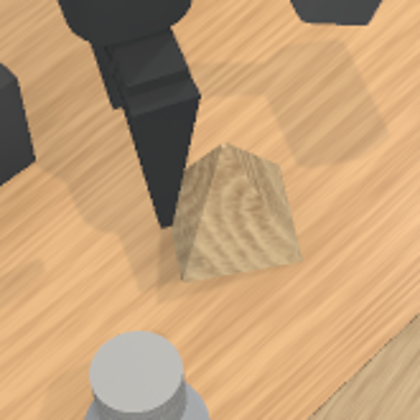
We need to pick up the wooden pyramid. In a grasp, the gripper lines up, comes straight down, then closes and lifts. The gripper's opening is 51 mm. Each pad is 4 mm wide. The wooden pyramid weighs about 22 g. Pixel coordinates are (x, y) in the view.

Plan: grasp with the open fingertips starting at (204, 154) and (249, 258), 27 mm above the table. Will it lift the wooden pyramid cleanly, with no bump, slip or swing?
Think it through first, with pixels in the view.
Way in: clear.
The fingers overlap it by 20 mm from their tips.
Width at the pads: 22 mm
Once gripped, the pads press on it about 25° from head-on.
Weight: about 22 g
Center of mass: (229, 203), 4 mm horizontally from the middle of where it's gripped
The pads can hold that.
Answer: Yes
